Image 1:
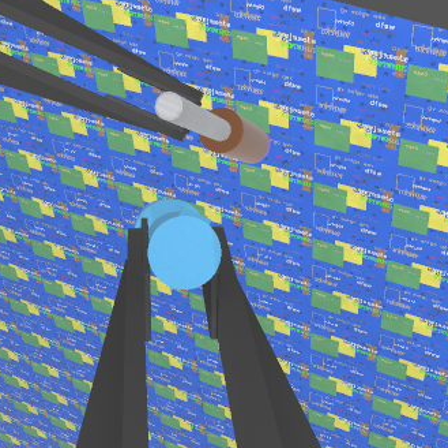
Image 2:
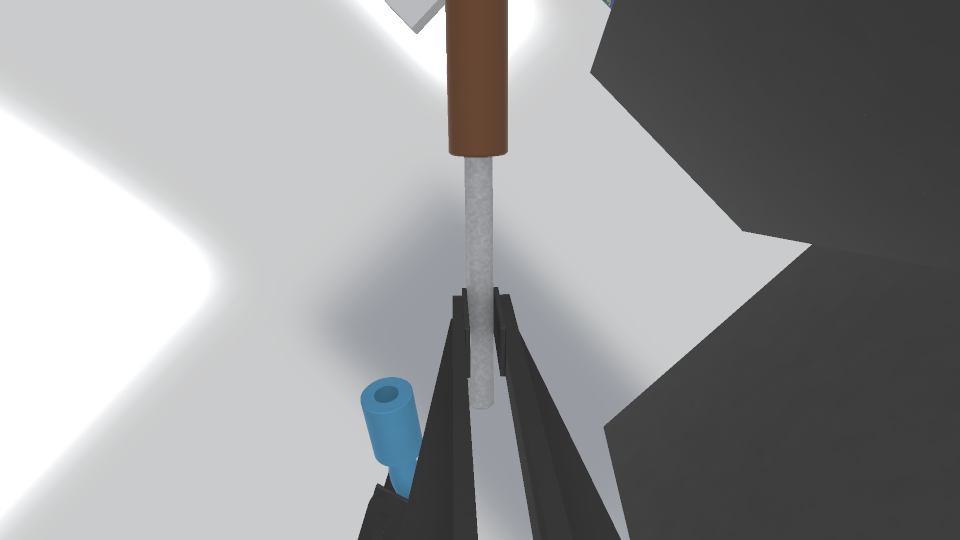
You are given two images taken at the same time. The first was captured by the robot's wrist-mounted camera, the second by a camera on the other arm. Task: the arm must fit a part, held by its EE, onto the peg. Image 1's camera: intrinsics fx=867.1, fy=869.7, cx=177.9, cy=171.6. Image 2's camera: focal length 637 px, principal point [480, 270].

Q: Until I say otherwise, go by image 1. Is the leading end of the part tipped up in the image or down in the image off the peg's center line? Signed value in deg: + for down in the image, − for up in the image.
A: -1
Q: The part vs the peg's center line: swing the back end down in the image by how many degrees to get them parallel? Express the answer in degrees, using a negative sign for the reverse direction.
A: -1
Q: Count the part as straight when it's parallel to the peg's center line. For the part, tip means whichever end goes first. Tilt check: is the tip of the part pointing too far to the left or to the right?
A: left
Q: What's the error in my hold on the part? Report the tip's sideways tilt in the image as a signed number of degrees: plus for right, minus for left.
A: -16°
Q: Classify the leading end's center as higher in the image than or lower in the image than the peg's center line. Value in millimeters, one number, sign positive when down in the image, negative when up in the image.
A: 31.5
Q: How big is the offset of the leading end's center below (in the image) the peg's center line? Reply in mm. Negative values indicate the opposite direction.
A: 31.5
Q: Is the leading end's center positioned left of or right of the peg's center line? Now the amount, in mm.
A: 0.3 mm right
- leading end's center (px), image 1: [166, 231]
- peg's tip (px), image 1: [168, 105]
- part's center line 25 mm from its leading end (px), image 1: [171, 236]
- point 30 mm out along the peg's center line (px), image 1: [134, 90]
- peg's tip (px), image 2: [481, 404]
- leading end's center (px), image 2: [386, 394]
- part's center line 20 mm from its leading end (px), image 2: [397, 440]
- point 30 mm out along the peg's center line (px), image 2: [482, 494]
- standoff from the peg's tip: 2.4 mm
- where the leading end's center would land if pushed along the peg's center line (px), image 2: [385, 387]
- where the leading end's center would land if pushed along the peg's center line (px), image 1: [169, 231]
